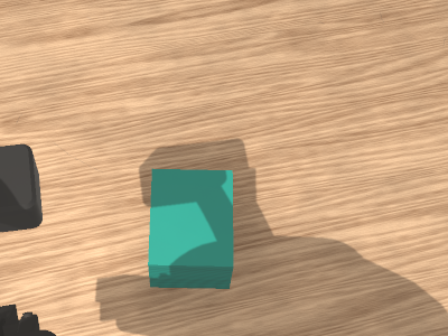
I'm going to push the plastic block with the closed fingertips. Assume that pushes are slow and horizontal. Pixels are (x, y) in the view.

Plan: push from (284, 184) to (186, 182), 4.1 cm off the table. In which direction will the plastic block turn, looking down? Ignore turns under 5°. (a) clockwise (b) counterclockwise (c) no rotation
b

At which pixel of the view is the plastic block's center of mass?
(191, 229)
